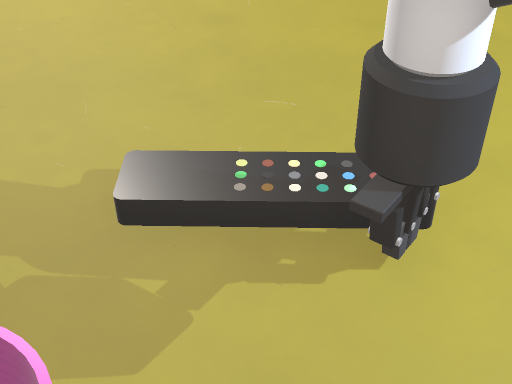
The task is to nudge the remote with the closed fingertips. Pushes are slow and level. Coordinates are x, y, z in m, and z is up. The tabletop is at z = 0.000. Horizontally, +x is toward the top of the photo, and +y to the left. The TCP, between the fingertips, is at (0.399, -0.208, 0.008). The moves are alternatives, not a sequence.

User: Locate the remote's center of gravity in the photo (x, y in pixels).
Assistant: (274, 188)

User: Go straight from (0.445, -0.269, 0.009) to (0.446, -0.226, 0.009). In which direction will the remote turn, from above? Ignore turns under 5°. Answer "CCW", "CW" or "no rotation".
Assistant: no rotation

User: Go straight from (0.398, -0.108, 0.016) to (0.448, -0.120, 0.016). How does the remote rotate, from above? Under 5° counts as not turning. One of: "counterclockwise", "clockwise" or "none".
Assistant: clockwise
